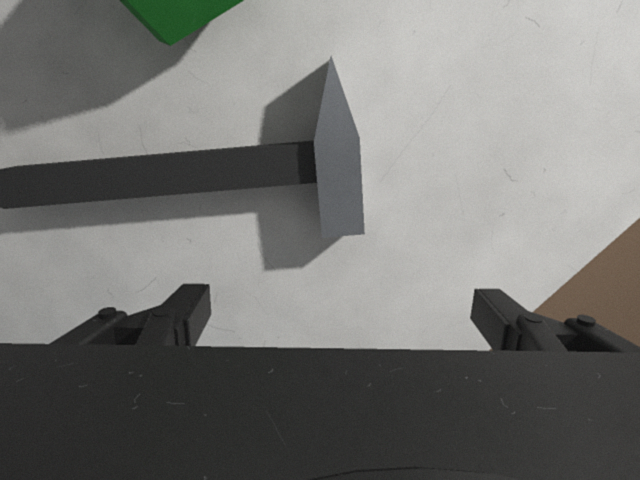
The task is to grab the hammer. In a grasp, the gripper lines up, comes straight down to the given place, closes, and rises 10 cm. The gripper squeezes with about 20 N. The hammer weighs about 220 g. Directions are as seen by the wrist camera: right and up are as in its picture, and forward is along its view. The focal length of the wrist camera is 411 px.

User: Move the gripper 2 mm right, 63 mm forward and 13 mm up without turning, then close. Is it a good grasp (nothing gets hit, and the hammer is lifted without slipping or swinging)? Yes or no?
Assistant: No

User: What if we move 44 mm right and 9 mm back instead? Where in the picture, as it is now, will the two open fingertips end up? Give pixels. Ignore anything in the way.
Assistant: (339, 303) and (617, 308)

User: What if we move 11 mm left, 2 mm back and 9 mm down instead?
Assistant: (177, 327) and (441, 331)

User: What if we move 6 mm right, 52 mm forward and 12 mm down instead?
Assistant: (253, 309) and (444, 312)

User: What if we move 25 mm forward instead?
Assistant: (227, 290) and (449, 294)

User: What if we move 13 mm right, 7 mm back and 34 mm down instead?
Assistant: (243, 403) and (516, 407)
